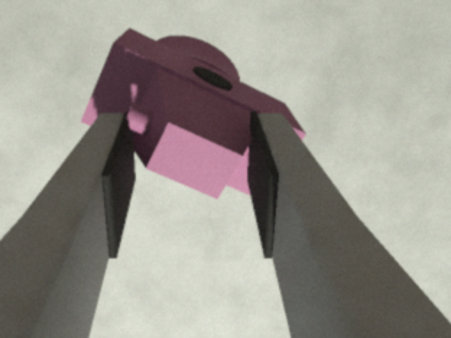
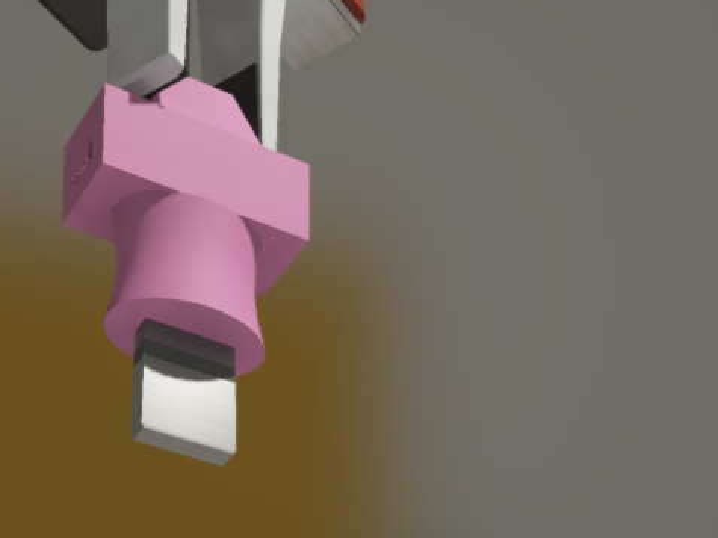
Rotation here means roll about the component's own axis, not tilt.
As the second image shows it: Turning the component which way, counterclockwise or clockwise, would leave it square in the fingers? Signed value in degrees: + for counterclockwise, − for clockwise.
-26

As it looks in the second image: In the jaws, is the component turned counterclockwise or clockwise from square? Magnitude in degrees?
counterclockwise, 26°
